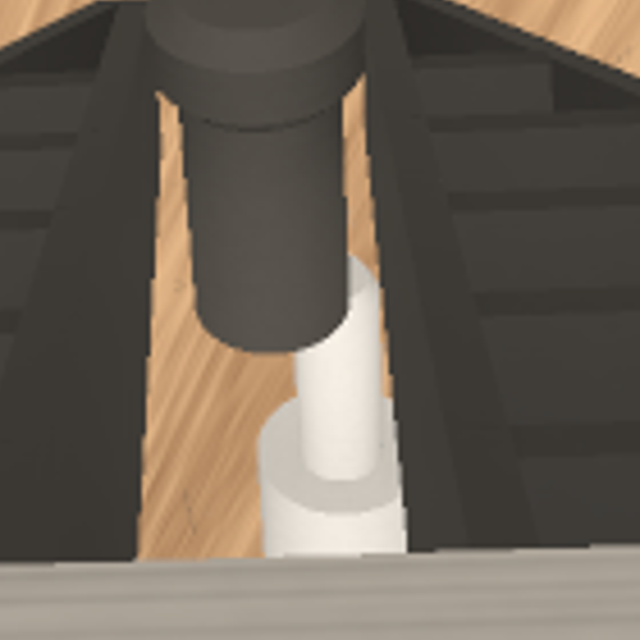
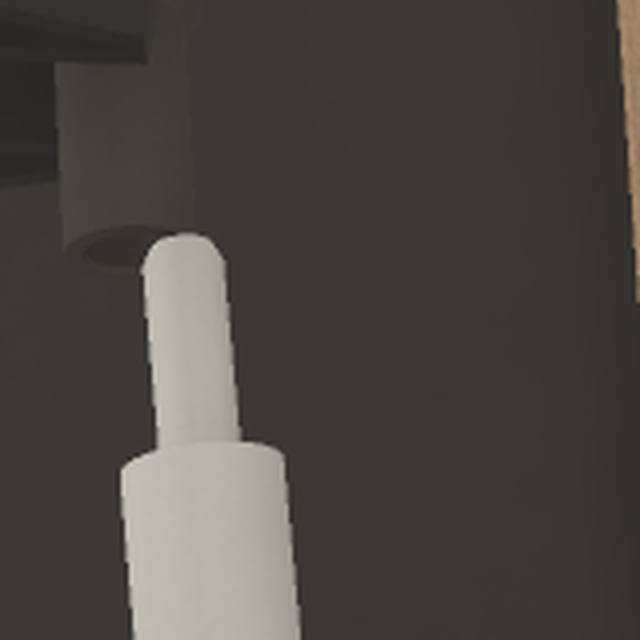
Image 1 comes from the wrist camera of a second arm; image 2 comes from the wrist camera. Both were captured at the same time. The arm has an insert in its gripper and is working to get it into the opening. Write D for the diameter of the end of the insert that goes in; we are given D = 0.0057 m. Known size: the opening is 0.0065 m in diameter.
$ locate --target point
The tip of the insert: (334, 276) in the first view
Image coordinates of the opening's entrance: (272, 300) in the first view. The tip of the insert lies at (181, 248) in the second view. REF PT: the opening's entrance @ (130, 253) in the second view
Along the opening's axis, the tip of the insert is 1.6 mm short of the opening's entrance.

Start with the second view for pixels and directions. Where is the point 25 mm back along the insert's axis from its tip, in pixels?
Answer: (213, 592)

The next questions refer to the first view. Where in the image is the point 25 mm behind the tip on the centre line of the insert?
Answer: (344, 537)

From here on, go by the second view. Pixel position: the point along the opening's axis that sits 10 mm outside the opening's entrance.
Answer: (136, 386)

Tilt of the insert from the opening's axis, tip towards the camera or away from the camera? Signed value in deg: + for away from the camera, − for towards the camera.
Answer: -0.1

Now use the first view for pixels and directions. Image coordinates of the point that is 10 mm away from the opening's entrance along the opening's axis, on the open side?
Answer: (279, 416)

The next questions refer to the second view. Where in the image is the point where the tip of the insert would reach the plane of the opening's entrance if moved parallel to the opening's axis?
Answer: (180, 226)

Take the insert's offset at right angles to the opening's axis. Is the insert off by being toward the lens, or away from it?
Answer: Toward the lens, 4.2 mm.

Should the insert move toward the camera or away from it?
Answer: away

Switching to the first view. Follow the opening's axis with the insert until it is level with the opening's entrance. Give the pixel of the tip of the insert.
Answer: (333, 257)

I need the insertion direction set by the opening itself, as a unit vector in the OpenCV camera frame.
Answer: [-0.08, -0.86, -0.50]

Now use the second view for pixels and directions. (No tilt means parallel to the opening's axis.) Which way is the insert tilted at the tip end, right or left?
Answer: Left

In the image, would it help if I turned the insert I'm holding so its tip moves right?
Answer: Yes

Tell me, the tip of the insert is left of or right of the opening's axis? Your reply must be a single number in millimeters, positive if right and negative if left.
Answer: +3.7

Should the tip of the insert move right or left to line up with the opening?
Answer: Left

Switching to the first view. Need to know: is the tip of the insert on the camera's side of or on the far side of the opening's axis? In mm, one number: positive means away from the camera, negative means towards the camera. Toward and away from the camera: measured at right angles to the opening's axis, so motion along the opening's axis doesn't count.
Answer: +3.9

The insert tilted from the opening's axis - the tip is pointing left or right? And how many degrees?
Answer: Right, 0.2 degrees
